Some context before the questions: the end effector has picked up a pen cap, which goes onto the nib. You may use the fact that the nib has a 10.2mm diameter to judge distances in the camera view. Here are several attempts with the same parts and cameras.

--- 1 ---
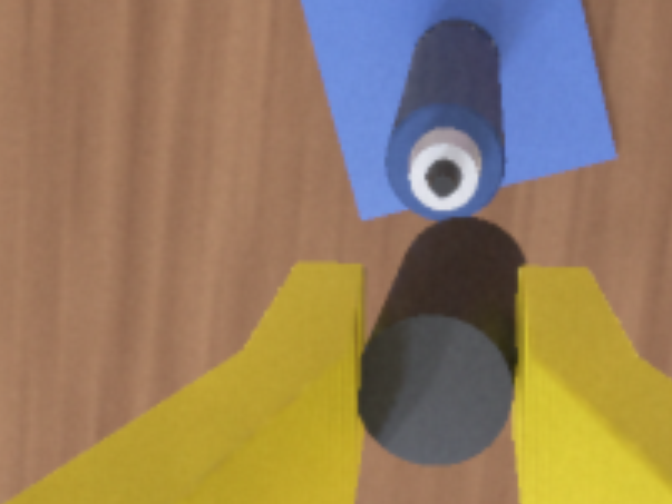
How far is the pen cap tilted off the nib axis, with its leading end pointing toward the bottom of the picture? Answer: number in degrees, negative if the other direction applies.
0
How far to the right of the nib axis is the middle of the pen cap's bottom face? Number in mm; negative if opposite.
3
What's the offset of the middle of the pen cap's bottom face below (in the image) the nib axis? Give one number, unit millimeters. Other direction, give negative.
3

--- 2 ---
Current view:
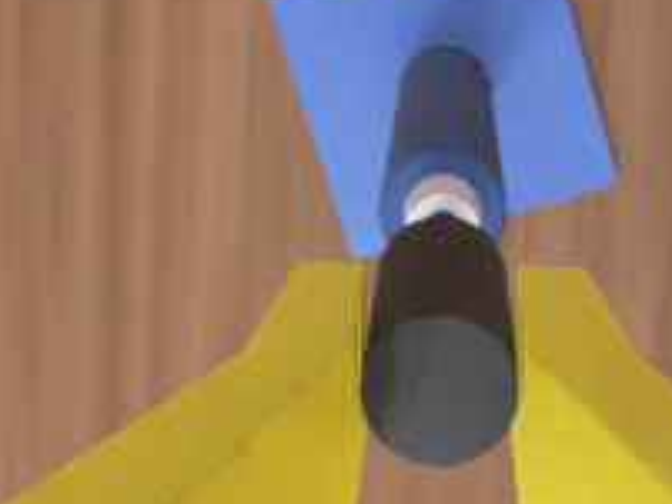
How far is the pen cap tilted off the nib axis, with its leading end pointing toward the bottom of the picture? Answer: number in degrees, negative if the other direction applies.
0
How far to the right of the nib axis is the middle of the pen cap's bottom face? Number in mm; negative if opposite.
0
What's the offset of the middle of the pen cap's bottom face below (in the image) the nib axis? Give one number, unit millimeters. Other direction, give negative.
0

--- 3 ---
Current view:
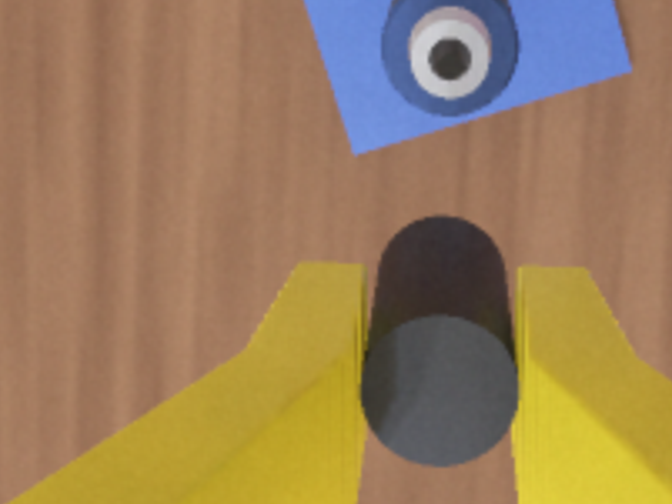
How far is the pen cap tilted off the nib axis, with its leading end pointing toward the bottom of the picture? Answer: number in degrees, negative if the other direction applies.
0
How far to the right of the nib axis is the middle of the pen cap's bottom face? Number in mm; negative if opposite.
-1
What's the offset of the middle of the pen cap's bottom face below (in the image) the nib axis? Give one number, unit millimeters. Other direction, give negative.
23

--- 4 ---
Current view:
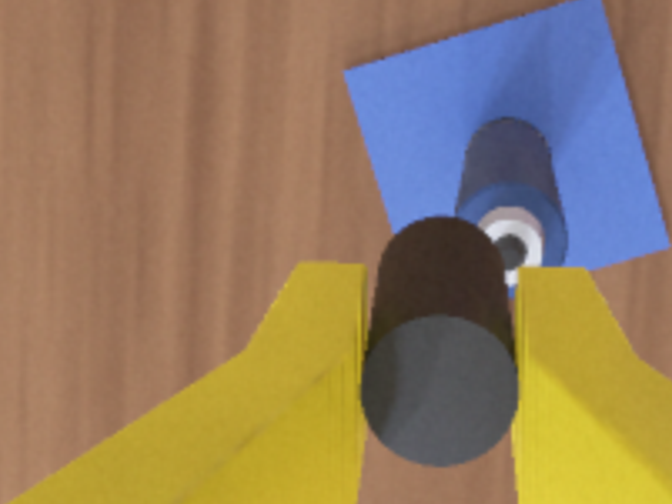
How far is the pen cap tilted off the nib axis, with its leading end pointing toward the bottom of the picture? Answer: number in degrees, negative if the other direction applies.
-5
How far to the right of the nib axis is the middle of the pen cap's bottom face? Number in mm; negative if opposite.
-8
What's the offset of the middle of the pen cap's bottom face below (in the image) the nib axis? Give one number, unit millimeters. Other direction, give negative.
-4
